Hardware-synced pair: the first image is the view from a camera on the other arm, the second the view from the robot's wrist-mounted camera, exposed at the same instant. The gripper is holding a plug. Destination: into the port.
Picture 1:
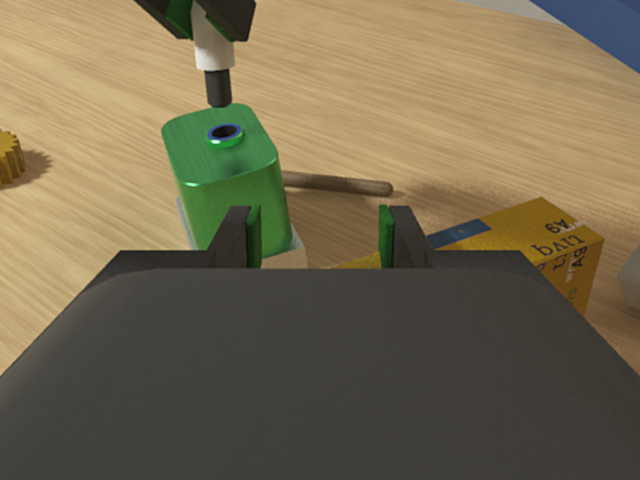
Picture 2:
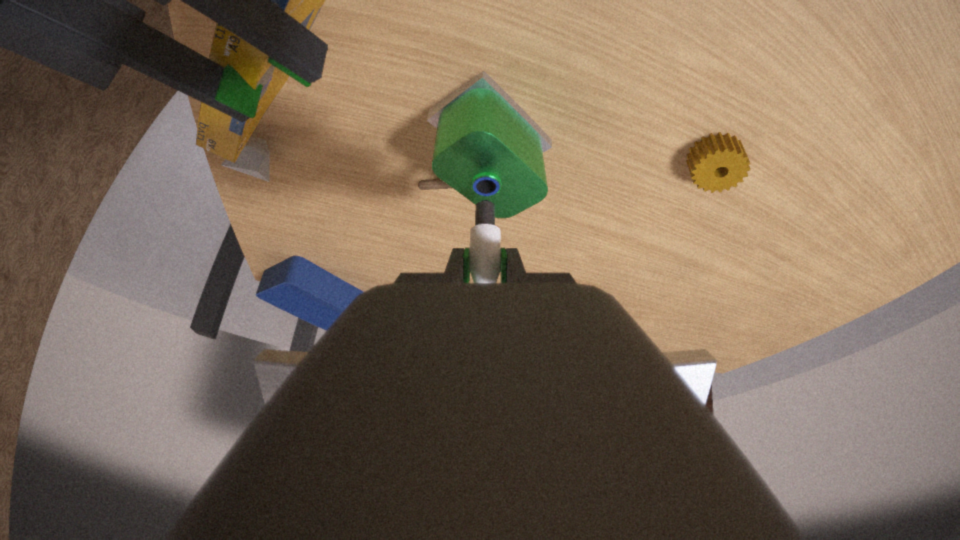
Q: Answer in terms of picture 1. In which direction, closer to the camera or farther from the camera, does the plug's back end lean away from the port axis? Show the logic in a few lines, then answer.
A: Tip at (220, 105)
20 mm back along its center line: (214, 48)
If it were straight, that would be at (208, 52)
The difference has a component of 4.0 px farther from the camera
At about 1.11 px/mm, that's 4.0 / 1.11 = 3.6 mm
Its back end leans asin(3.6 / 20) = 10° that way, so its tip points closer to the camera
So: farther
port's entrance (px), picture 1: (224, 131)
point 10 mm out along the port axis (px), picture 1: (218, 106)
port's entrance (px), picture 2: (486, 186)
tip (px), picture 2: (485, 203)
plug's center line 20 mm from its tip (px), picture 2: (485, 243)
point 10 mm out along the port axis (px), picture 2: (486, 202)
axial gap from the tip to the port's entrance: 10.2 mm
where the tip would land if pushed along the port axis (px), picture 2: (485, 187)
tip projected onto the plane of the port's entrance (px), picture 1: (226, 131)
